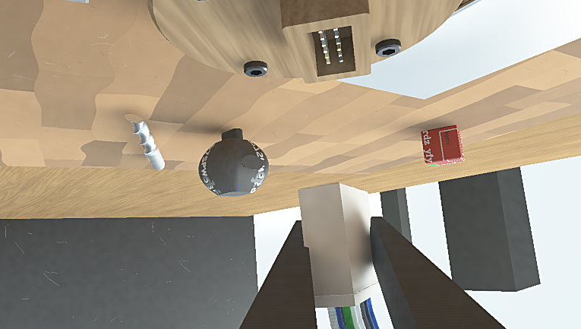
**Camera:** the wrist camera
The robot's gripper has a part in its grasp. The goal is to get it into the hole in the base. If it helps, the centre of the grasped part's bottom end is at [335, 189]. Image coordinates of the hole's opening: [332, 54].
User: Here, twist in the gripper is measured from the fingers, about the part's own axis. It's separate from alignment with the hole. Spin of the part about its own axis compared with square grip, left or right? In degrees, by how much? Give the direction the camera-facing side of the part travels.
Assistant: left, 24°
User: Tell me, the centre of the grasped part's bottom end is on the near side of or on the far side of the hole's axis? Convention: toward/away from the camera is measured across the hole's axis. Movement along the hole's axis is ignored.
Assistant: far side
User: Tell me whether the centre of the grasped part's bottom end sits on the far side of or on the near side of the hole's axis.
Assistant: far side
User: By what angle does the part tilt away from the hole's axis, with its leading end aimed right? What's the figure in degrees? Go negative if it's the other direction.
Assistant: -2
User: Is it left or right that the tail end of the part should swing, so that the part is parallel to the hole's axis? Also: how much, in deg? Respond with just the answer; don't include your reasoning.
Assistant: left, 2°
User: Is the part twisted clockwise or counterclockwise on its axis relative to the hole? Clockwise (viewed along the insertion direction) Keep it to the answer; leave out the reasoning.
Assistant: counterclockwise
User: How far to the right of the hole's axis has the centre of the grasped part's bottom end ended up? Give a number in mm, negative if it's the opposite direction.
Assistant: -2
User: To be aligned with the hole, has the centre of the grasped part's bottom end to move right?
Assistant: yes
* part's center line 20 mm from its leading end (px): [347, 286]
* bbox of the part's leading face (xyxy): [297, 181, 367, 196]
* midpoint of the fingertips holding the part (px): [338, 235]
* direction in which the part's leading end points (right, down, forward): [-0.11, -0.98, 0.18]
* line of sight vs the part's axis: 83°
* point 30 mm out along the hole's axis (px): [346, 193]
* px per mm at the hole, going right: 4.7
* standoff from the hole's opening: 28 mm
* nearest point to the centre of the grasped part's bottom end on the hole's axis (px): [345, 185]
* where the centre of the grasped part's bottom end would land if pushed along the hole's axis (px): [323, 64]
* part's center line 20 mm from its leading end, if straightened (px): [344, 286]
